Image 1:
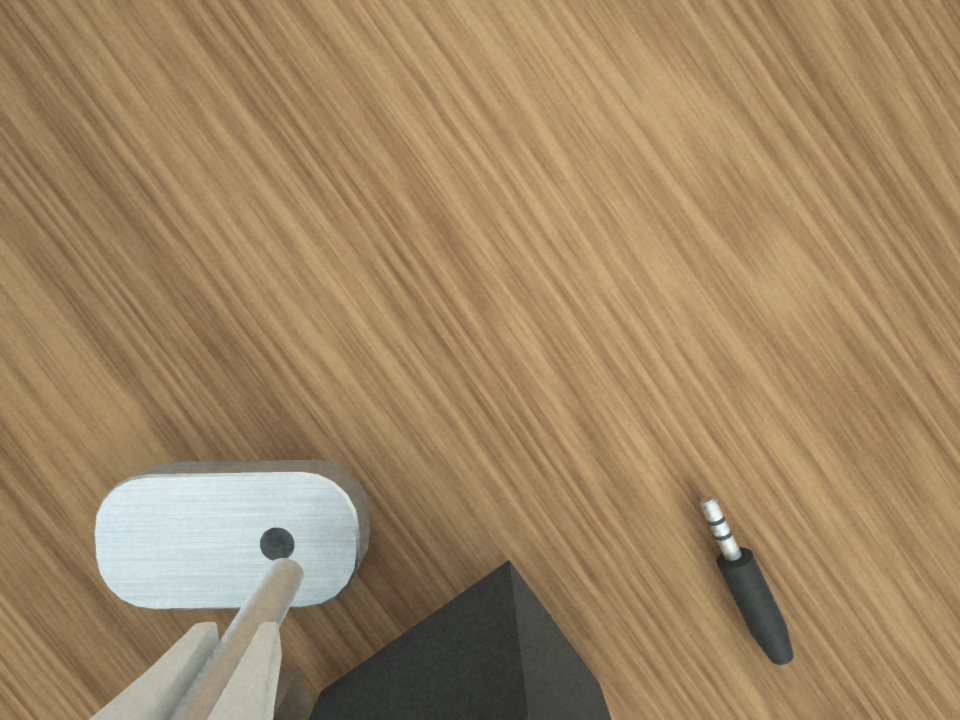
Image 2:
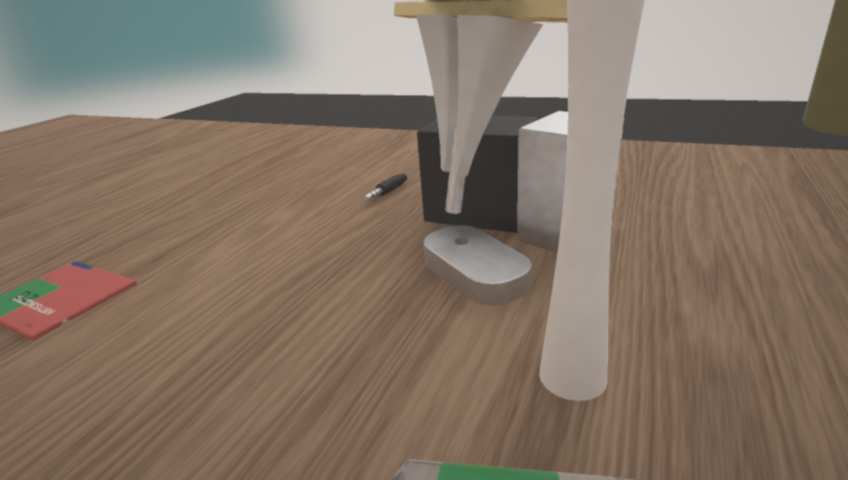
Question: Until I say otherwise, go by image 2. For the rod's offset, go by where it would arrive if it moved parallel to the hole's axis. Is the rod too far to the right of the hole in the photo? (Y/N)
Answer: N

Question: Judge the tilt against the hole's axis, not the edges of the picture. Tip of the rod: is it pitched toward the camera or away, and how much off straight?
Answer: Toward, 5°

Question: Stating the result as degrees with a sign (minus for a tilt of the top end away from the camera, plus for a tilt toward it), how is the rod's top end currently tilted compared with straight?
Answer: -5°

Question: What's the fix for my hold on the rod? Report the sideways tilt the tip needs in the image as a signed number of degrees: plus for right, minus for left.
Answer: 9°

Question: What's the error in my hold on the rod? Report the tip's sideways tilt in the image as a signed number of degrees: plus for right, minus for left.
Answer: -9°

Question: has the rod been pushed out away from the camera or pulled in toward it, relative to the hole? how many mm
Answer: pushed out away from the camera, 5.3 mm

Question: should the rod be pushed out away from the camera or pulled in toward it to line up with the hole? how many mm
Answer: pulled in toward the camera, 5.3 mm

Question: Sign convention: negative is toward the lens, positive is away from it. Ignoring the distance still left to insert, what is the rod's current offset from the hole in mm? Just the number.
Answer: 5.3
